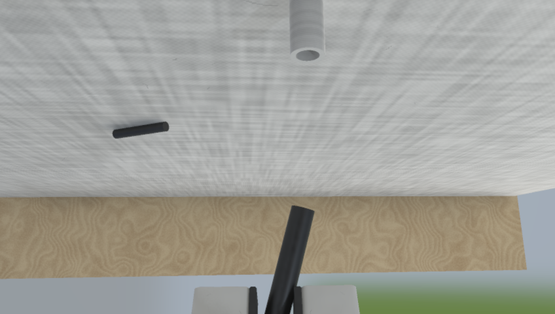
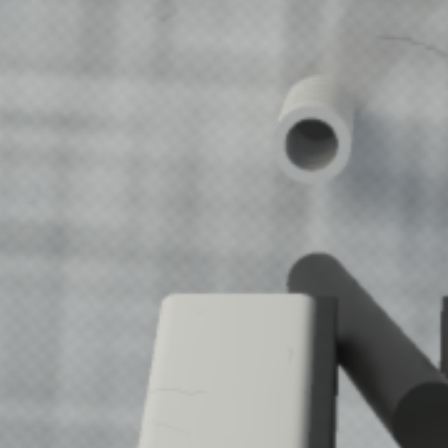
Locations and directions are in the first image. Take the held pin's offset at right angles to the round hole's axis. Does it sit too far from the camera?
No.

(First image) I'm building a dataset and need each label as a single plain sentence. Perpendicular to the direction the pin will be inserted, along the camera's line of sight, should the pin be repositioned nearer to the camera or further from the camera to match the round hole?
It should be repositioned further from the camera.

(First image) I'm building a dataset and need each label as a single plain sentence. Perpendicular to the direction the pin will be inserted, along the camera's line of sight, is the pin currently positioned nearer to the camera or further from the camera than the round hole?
It is positioned nearer to the camera.

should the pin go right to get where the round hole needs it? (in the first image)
yes

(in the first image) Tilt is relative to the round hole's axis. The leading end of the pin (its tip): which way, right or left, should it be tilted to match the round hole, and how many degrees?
Left, 15.2°
